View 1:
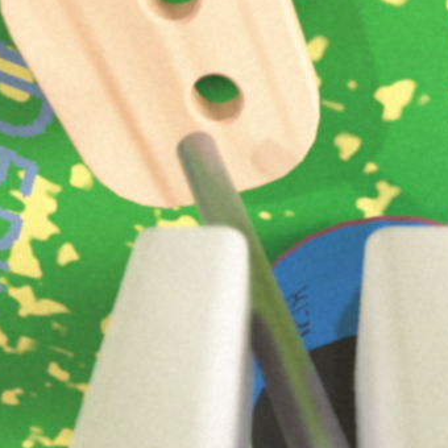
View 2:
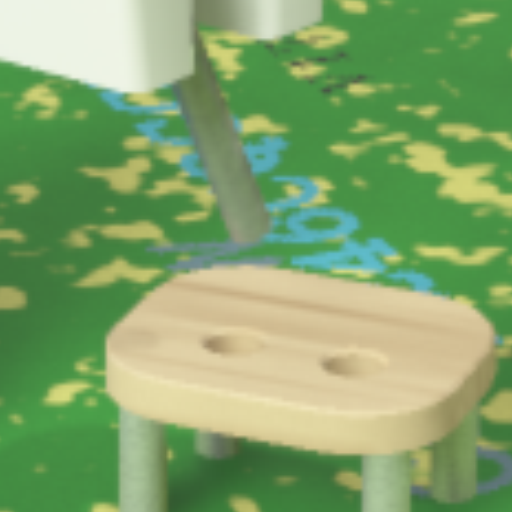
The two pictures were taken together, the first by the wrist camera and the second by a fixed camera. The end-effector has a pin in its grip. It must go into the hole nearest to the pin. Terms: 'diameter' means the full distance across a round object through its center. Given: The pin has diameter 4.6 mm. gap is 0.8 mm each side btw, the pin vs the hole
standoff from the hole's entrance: 12.6 mm
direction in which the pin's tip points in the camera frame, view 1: [-0.29, -0.77, 0.57]
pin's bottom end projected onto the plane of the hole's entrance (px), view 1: [206, 89]
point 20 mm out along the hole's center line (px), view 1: [199, 200]
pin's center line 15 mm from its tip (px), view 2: [205, 111]
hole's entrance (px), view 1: [214, 100]

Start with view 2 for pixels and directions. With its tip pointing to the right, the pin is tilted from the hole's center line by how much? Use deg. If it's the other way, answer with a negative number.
17.9
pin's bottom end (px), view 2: [251, 230]
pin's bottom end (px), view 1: [196, 149]
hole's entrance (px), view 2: [235, 341]
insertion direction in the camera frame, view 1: [0.05, -0.74, 0.67]

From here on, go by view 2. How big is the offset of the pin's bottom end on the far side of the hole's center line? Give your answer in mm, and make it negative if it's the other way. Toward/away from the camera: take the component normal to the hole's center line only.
-0.2

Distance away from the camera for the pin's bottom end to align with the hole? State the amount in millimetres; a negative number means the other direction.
0.2

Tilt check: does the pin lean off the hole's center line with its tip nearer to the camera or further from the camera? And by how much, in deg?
further, 10.7 deg

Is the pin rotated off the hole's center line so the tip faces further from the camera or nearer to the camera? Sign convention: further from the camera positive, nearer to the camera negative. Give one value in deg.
10.7
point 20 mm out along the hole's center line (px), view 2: [235, 161]
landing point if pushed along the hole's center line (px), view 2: [251, 341]

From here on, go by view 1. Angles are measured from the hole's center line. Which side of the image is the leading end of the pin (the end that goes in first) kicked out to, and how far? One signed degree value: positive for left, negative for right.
20.6°

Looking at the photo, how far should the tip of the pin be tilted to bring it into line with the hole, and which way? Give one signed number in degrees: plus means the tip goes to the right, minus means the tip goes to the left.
20.6°
